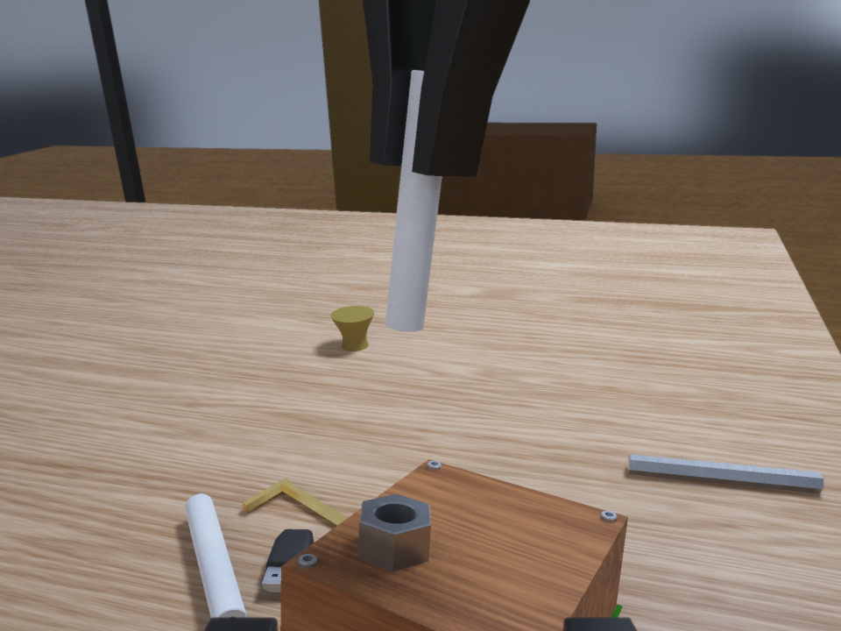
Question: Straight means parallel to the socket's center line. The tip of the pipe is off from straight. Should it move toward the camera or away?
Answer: toward
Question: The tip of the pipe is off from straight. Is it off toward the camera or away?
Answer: away
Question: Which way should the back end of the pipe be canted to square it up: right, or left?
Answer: It should be canted left.
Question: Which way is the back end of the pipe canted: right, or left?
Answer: It's canted right.
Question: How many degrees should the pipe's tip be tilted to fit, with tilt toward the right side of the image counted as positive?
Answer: 3.4°
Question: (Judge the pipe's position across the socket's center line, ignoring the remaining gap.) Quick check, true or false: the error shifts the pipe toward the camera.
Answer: False
